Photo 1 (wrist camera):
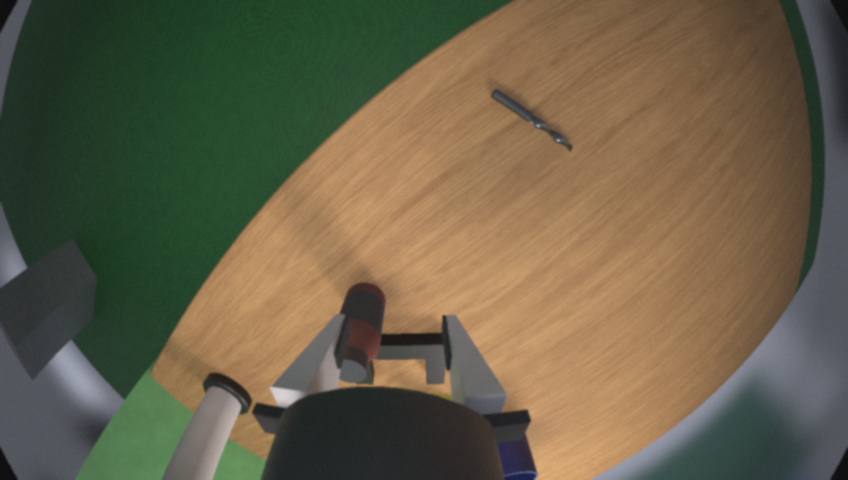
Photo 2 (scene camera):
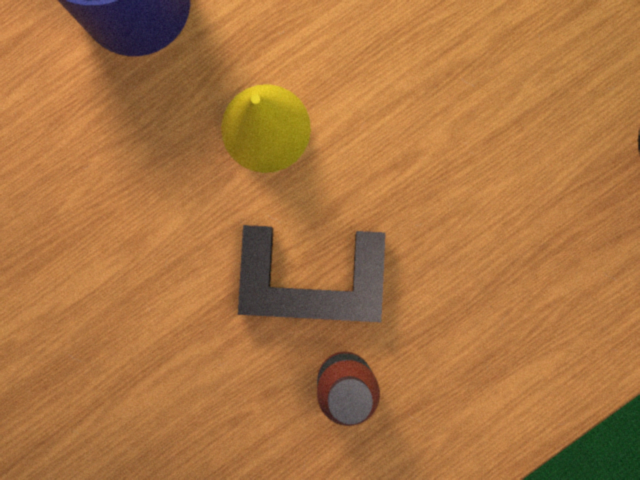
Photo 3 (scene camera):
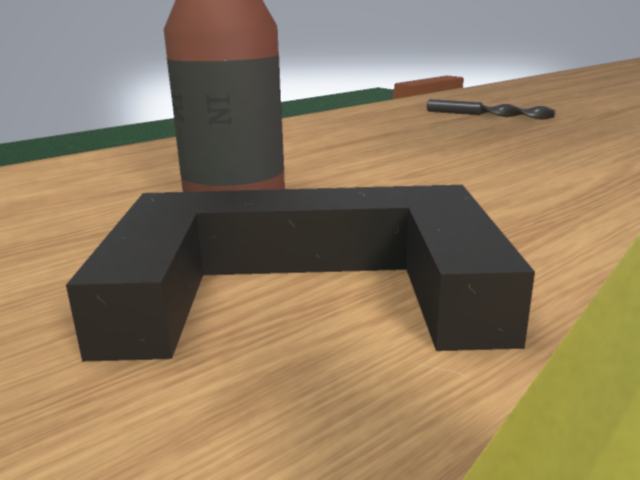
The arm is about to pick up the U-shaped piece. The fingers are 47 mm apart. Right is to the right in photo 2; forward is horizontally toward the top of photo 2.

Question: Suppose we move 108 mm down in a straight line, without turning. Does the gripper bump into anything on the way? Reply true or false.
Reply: false
